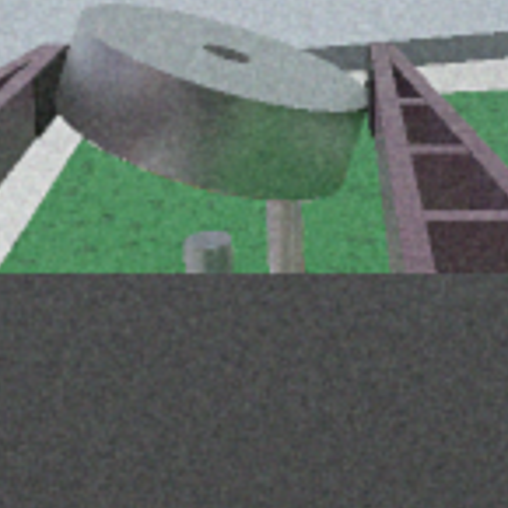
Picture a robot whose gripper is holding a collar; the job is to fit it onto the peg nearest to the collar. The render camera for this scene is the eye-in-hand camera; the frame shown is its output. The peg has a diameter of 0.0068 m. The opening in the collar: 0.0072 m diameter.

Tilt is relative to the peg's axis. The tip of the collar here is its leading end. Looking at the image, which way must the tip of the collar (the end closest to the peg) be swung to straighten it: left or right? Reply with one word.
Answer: right
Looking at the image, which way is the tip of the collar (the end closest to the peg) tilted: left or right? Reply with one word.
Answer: left
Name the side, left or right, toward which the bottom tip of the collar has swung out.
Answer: left
